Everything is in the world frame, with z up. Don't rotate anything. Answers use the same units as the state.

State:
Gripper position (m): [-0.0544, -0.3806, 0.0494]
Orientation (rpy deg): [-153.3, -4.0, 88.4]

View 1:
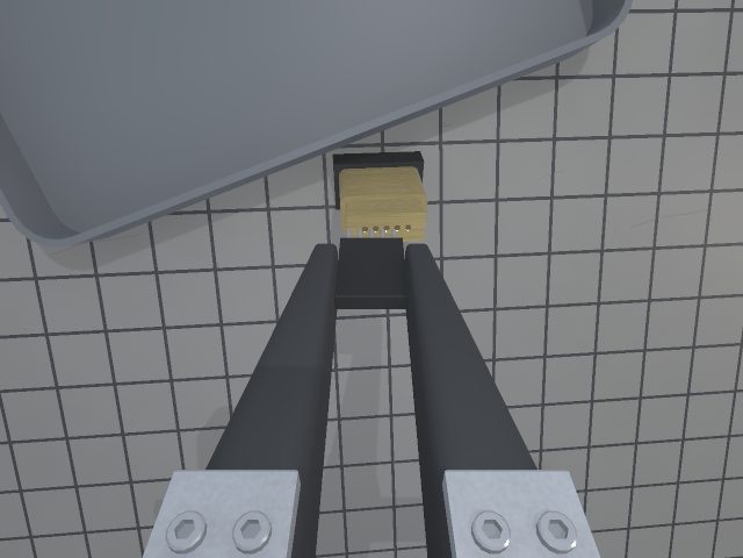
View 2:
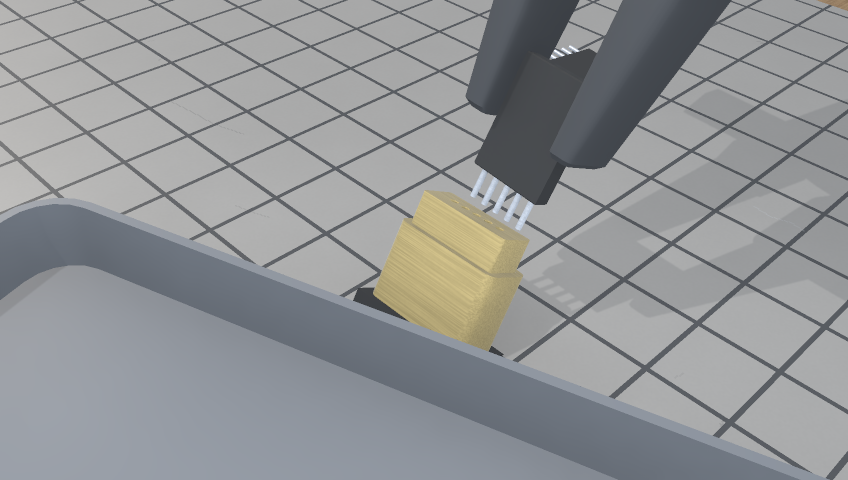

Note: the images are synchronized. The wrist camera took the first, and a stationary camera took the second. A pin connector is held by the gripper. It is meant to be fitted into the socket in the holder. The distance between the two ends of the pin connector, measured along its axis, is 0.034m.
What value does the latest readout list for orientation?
[-153.3, -4.0, 88.4]
